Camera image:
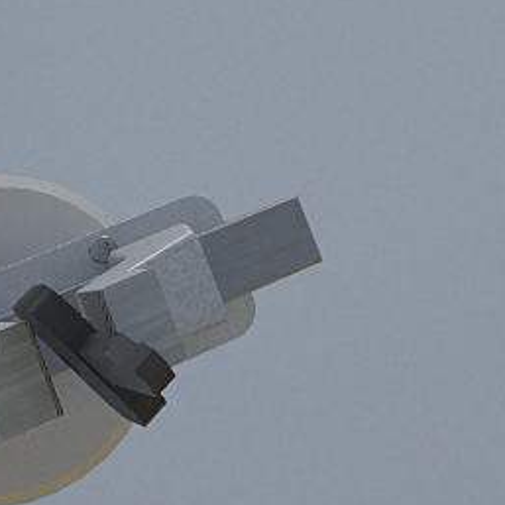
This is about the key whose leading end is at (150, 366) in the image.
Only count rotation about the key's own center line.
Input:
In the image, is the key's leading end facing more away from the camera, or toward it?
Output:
Toward
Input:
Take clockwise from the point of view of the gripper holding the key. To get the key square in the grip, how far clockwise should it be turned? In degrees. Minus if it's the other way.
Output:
-25
